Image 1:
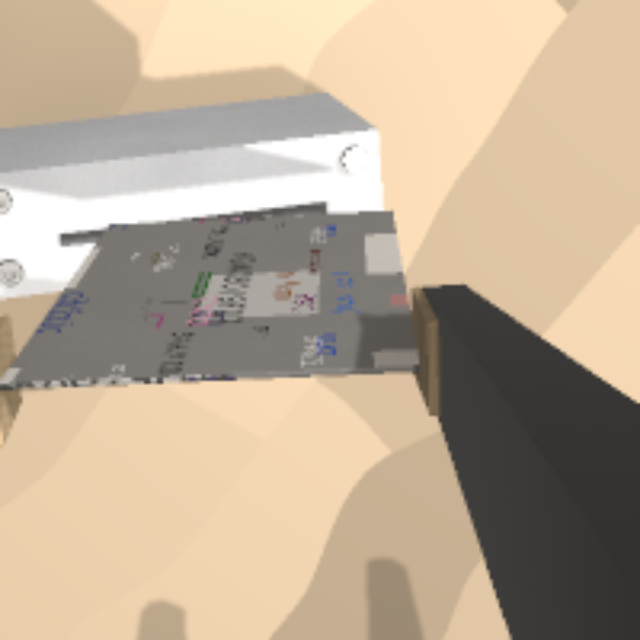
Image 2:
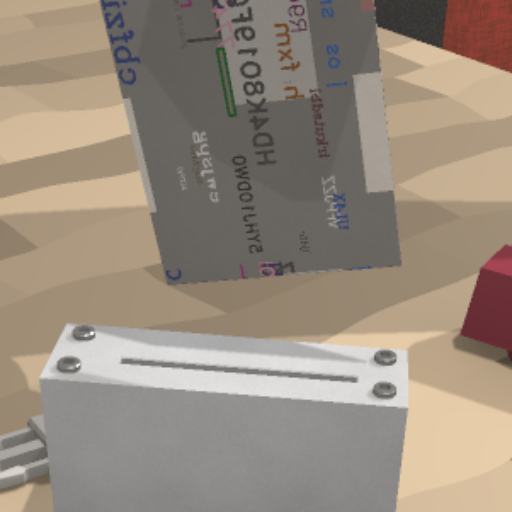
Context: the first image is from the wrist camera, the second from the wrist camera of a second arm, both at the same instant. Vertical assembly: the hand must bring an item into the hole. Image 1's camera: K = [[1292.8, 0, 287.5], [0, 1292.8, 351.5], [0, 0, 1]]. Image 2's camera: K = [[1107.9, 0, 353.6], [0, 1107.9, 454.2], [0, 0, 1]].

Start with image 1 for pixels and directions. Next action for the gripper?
Swing the item's tail end 11 degrees right, pivoting on its tip. Move the item 8.7 mm left and 6.0 mm down in the image. Then guide it straight in.

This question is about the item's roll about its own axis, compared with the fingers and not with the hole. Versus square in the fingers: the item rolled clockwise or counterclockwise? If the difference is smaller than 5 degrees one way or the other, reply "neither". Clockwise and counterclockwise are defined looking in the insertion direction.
neither
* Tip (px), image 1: (250,219)
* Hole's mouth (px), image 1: (194,224)
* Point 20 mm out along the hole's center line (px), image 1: (203,248)
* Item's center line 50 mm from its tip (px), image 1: (229,296)
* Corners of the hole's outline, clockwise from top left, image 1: (58,235), (325,202), (326,214), (60,247)
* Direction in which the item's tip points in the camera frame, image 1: [0.04, -0.33, 0.94]
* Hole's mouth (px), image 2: (238,369)
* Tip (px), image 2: (283,275)
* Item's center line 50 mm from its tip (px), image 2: (244,50)
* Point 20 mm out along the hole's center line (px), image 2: (239,293)
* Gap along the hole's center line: 22.8 mm
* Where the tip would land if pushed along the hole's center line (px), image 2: (279,361)
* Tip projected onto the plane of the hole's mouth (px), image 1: (236,194)

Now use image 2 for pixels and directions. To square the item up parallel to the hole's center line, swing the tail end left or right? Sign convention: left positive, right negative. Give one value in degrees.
-11
